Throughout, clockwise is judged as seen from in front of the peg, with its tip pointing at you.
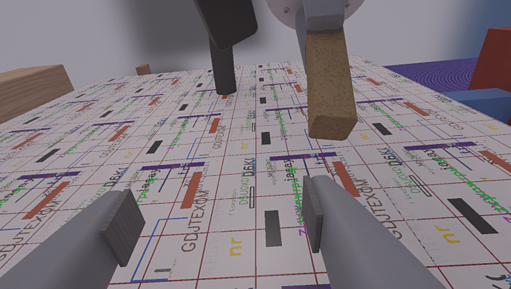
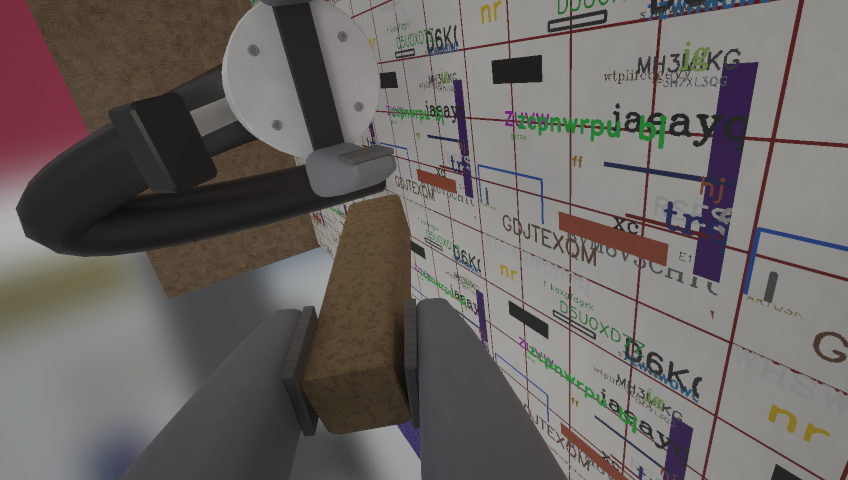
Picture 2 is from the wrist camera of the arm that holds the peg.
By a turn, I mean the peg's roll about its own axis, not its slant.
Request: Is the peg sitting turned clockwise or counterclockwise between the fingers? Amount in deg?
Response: clockwise, 9°

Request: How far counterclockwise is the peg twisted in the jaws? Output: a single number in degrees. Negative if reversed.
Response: -9
